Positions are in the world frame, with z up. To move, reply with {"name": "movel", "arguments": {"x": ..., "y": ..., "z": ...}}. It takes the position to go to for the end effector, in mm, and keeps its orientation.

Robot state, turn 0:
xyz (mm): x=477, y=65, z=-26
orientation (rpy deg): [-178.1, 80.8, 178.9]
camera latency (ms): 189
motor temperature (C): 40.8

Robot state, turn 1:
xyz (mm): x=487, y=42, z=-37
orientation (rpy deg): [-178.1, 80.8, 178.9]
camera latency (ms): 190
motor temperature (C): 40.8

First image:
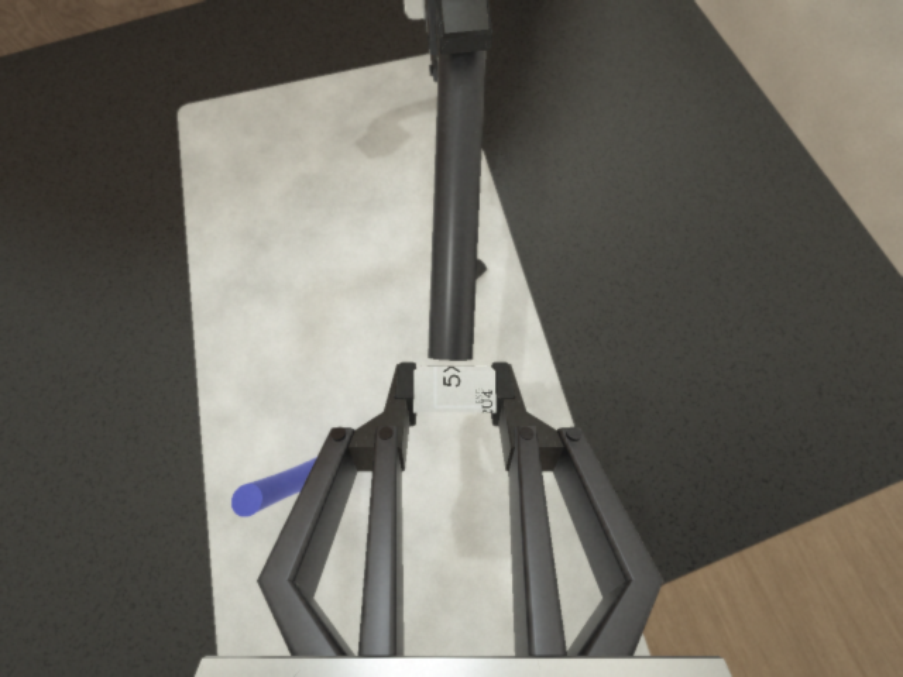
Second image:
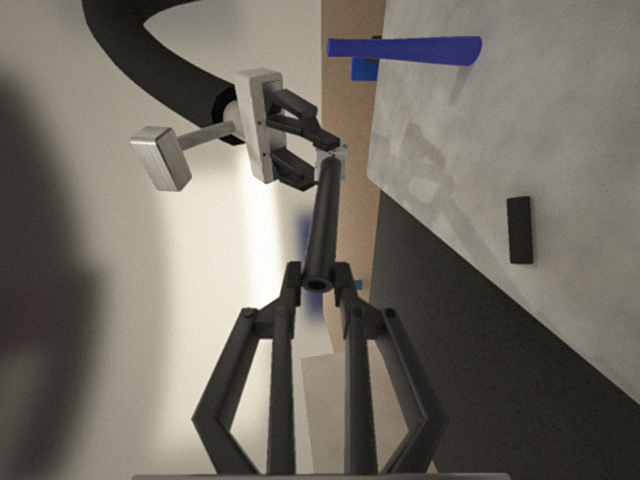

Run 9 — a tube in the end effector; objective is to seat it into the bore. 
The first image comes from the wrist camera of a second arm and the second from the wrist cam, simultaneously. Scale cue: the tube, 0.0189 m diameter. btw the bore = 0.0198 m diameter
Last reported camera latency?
190 ms

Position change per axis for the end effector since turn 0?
x=10, y=-23, z=-11

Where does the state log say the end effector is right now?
x=487, y=42, z=-37
